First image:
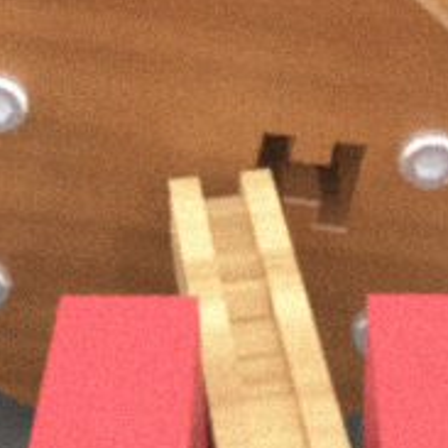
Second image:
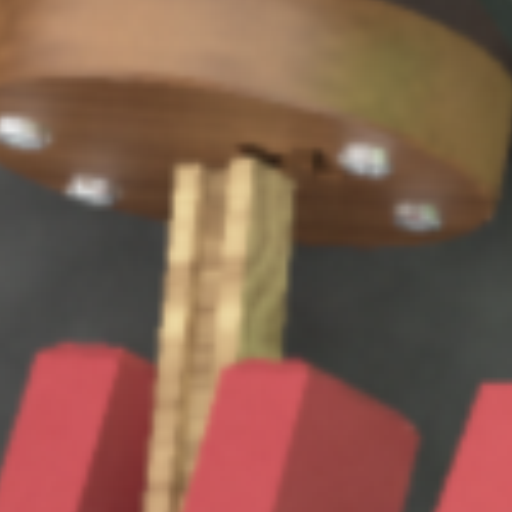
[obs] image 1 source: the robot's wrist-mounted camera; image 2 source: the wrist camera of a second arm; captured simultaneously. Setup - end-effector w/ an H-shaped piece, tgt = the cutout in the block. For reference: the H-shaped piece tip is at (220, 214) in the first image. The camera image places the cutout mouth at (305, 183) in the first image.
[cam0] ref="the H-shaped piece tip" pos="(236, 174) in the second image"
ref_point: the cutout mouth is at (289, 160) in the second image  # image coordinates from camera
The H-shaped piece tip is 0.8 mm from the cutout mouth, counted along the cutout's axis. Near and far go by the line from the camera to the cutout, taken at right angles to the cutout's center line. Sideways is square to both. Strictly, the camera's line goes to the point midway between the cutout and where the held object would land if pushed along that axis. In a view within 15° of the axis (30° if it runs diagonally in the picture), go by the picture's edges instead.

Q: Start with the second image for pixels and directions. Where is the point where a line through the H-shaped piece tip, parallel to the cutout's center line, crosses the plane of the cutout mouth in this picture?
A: (238, 167)
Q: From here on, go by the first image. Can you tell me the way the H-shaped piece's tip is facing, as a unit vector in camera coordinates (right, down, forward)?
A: [-0.16, -0.53, 0.84]
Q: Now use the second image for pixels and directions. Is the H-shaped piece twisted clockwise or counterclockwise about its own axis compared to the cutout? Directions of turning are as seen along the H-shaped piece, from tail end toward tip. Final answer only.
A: Counterclockwise
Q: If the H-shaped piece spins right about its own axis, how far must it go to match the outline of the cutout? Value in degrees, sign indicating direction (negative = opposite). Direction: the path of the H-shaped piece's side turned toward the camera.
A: 10.8
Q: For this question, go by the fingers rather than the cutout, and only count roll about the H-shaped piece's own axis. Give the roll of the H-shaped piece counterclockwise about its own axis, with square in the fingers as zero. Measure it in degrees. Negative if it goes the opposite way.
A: -0.2
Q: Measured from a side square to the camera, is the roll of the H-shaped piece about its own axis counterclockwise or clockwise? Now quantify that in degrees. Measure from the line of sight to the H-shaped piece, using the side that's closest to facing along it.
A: Hard to tell from this view: somewhere between 8.0° counterclockwise and 37.0° counterclockwise. I'd look again from closer, or from another side.
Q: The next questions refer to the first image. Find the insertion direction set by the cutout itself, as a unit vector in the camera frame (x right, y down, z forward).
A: [-0.01, -0.50, 0.86]
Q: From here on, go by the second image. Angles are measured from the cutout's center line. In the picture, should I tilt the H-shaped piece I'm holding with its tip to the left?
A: No
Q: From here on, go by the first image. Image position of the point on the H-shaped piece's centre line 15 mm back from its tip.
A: (248, 338)
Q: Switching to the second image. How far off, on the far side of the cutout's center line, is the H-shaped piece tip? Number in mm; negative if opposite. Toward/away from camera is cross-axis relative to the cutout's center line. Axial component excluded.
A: 5.9
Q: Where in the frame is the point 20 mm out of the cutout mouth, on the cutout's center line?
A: (245, 351)
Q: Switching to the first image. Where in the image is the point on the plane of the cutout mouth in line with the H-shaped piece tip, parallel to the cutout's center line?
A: (220, 208)
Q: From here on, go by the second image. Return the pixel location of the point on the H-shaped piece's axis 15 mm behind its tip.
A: (224, 315)
